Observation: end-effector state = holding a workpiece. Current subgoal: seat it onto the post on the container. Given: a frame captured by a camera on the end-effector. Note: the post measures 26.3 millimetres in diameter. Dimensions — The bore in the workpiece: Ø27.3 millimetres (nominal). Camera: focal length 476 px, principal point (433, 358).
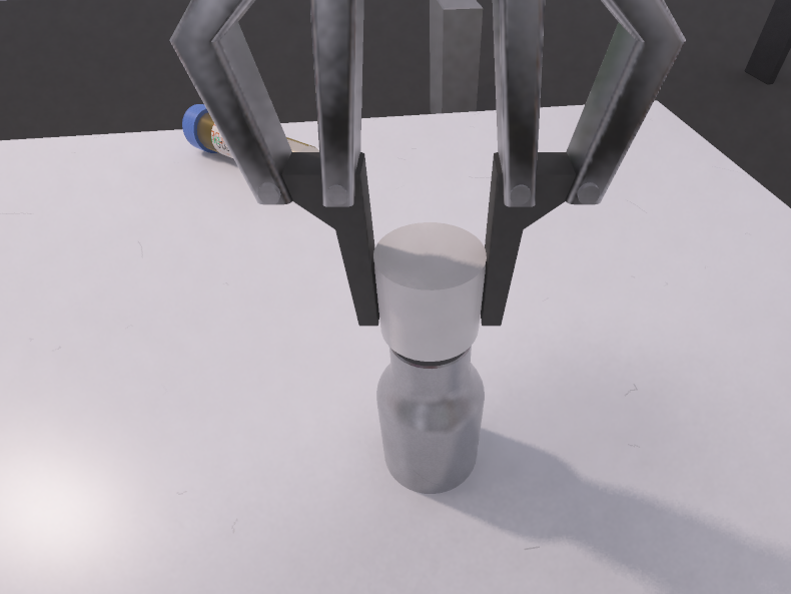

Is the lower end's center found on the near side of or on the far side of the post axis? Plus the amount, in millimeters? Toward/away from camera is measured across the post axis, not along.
0.1 mm to the far side
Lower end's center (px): (429, 325)
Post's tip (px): (430, 335)
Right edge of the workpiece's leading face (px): (478, 325)
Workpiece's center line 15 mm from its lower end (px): (429, 287)
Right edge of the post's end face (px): (470, 335)
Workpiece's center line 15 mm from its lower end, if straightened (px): (429, 287)
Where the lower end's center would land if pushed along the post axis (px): (429, 335)
